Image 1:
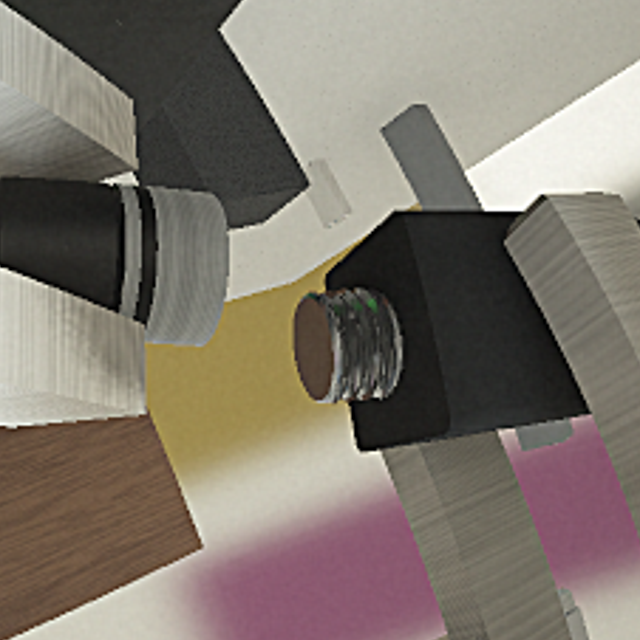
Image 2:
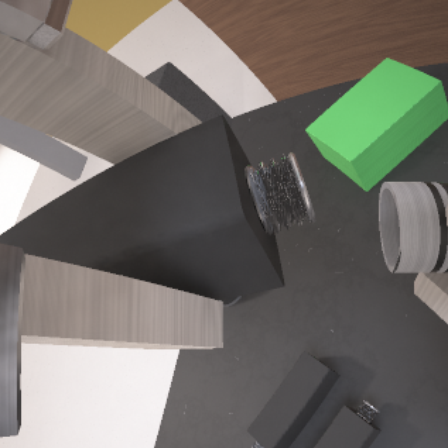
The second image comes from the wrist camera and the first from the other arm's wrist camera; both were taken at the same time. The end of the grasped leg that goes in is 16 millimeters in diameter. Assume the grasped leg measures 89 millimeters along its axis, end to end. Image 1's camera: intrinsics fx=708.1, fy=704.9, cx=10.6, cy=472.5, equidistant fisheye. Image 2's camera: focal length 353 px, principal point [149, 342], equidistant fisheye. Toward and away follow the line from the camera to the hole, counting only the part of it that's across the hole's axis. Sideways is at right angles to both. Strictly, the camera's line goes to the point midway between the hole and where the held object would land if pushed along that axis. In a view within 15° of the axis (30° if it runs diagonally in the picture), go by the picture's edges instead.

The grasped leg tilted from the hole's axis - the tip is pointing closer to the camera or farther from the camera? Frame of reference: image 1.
Farther
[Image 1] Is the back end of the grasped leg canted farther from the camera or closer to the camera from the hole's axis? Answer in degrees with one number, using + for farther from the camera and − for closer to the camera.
-4
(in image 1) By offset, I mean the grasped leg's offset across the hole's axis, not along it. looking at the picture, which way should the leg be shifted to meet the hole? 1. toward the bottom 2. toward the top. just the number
2
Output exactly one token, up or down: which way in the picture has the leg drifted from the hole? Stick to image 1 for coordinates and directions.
down
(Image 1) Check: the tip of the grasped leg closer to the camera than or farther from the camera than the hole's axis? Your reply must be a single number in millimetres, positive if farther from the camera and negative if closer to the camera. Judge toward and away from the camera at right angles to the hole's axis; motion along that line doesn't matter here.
3
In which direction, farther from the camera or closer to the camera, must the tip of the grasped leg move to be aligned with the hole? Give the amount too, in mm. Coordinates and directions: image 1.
Closer, 3 mm
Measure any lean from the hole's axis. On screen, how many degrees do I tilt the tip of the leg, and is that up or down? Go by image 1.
11°, up
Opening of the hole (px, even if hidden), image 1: [202, 269]
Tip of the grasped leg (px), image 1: [312, 349]
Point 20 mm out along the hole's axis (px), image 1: [340, 285]
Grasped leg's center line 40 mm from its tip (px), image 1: [530, 329]
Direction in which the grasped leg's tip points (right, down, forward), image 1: [-0.99, 0.14, 0.05]
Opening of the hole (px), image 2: [389, 227]
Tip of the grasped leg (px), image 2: [305, 186]
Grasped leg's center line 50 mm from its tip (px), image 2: [109, 252]
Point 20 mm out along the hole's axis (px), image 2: [301, 230]
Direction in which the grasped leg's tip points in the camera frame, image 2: [0.84, -0.18, -0.51]
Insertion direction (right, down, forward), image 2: [0.91, -0.01, -0.42]
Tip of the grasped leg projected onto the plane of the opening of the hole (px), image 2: [388, 183]
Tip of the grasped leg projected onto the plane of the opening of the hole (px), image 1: [190, 338]
